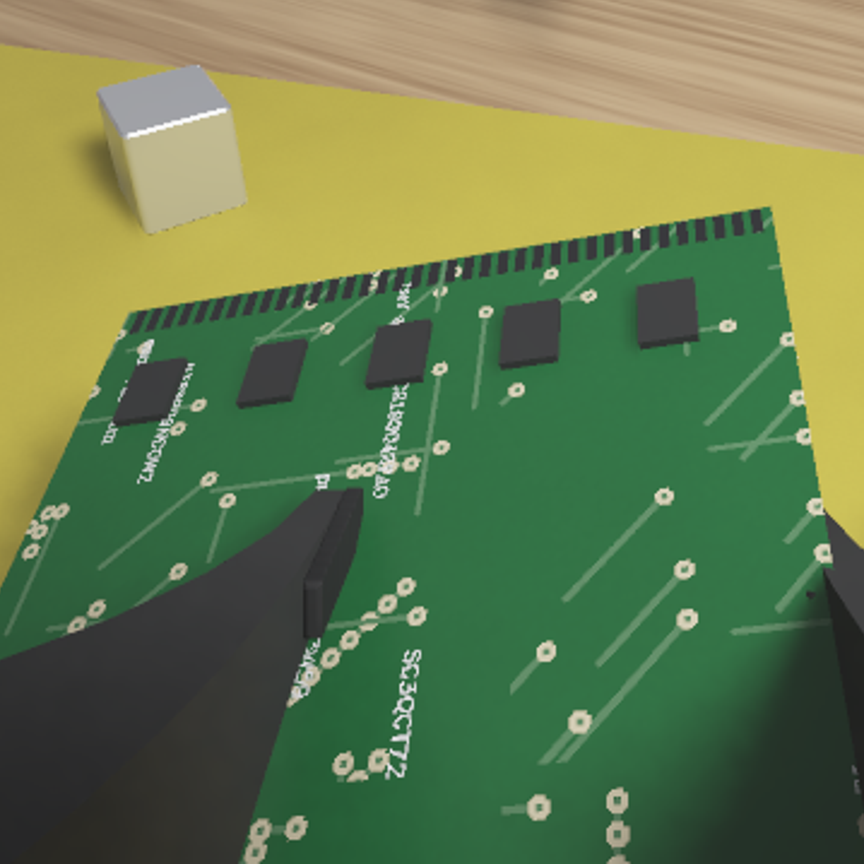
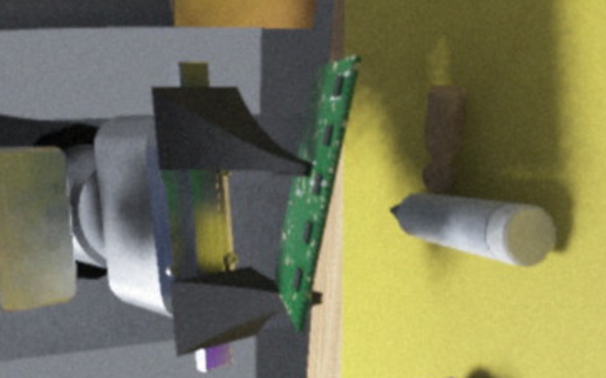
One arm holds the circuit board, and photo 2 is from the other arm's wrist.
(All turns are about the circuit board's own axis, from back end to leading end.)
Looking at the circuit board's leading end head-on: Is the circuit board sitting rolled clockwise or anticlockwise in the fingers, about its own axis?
clockwise
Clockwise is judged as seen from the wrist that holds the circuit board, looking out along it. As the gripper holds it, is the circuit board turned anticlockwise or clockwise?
anticlockwise
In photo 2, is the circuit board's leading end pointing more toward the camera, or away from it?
toward
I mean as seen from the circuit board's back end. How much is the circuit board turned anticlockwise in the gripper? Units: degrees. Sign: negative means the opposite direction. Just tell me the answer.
15
